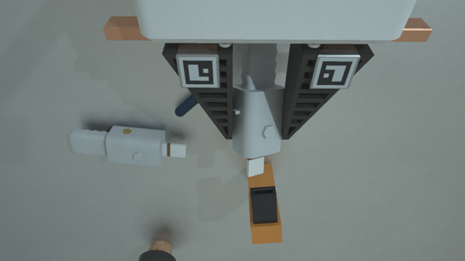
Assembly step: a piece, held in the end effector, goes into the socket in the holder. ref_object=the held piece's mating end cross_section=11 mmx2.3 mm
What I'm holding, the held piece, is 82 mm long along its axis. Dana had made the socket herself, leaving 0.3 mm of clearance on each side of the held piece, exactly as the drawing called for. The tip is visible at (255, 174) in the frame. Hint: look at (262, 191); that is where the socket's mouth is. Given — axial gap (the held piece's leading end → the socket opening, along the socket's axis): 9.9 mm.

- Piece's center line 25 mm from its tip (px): (256, 136)
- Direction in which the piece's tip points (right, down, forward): [-0.01, 0.94, 0.35]
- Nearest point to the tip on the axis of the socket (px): (262, 179)
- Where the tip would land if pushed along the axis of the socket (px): (256, 185)

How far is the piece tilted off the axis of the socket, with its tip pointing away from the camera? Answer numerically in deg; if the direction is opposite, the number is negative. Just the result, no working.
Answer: -13.0

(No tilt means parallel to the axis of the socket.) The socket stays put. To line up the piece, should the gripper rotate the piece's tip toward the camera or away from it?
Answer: Rotate the tip 13.0° away from the camera.

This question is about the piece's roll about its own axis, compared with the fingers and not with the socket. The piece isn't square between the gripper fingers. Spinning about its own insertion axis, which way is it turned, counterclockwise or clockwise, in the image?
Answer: counterclockwise

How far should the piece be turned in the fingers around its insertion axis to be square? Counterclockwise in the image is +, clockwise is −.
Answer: -29.7°

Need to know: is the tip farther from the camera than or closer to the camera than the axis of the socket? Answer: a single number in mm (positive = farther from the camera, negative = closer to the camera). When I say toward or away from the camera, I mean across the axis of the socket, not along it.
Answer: 4.8

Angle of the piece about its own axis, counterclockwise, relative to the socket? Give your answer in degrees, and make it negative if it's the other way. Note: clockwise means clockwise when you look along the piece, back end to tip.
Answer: 30.4

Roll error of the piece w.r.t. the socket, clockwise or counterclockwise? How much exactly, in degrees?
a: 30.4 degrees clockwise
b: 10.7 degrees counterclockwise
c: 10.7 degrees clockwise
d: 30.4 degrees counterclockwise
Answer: d

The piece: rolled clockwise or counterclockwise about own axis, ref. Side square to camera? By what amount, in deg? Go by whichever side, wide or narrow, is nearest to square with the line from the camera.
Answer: 34.5 degrees counterclockwise

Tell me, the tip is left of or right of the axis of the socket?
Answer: Left

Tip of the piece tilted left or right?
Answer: Left

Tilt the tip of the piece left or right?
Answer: Right
